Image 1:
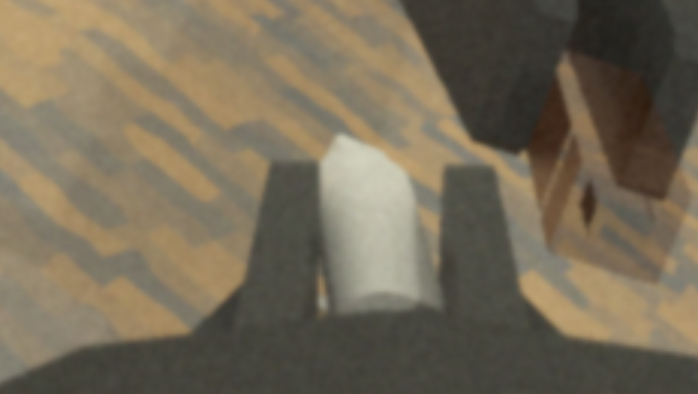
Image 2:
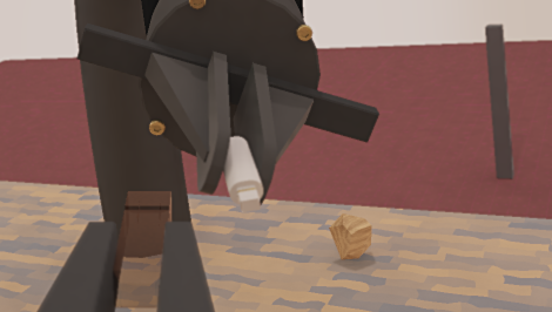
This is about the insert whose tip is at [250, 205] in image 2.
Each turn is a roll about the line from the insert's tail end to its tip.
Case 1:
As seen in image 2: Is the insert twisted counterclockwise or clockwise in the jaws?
Counterclockwise
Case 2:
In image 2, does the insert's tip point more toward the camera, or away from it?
Toward
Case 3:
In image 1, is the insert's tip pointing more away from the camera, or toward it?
Away
